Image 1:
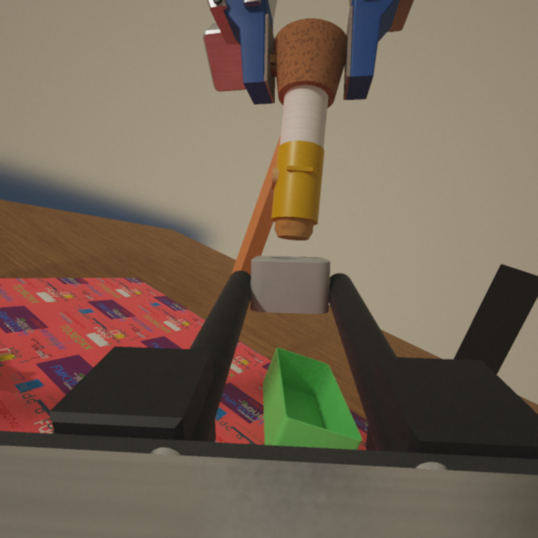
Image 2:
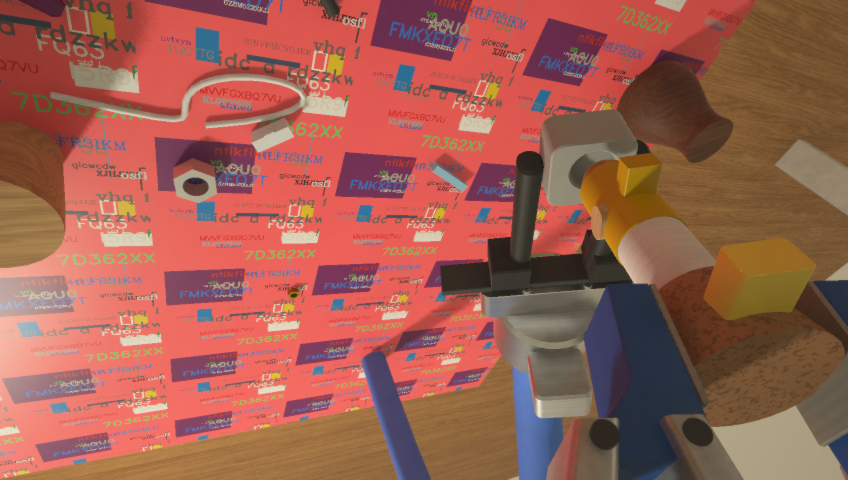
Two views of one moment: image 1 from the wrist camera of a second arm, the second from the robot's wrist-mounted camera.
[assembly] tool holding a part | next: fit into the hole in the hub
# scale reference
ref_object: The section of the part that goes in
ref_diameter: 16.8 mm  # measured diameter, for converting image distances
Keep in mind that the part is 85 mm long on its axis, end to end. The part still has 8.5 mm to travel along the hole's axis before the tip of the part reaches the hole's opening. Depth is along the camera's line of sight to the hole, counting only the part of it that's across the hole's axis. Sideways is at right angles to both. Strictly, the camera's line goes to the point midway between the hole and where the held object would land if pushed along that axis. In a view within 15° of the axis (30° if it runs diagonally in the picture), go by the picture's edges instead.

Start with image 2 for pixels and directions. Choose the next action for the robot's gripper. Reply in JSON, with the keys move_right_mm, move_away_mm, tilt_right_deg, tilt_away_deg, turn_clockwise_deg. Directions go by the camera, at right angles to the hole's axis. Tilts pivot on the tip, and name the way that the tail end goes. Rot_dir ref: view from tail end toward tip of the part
{"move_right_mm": -1.8, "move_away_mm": 3.6, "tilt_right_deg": -7, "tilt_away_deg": 5, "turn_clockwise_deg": 0}

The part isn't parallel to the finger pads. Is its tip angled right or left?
left
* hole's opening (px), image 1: (292, 258)
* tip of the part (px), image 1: (292, 238)
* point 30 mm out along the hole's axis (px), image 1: (294, 186)
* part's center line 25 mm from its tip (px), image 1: (298, 181)
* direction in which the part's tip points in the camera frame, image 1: [-0.10, 0.99, -0.04]
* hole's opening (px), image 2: (593, 171)
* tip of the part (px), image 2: (602, 176)
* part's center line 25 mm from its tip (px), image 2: (631, 216)
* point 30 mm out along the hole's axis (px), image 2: (618, 226)
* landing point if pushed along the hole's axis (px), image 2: (595, 162)
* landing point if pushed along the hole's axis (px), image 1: (292, 257)
